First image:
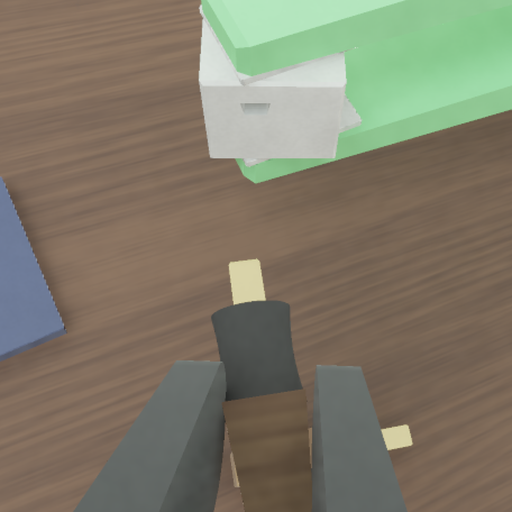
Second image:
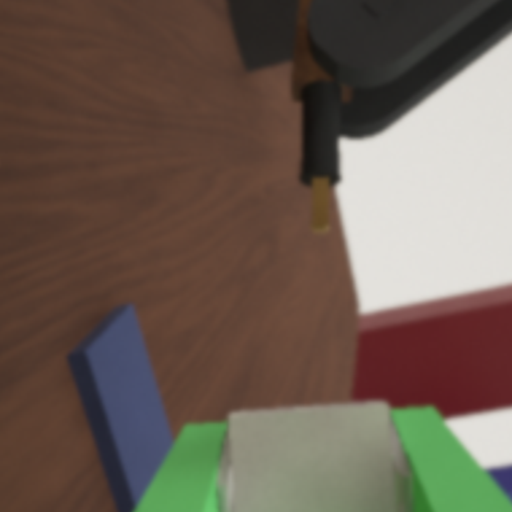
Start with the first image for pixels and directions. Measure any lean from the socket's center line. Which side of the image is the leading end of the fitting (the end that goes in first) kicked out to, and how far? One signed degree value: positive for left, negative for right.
8°

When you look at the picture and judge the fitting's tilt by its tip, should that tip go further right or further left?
The tip should go further right.

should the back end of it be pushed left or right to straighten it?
left

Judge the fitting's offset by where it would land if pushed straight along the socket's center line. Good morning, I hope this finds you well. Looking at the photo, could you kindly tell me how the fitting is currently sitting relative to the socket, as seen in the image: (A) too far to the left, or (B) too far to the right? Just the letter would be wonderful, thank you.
A

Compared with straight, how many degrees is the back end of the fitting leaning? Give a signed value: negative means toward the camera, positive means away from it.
-5°

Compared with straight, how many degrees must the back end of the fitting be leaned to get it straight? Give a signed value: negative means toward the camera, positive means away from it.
+5°

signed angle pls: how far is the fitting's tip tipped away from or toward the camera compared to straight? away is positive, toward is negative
+5°
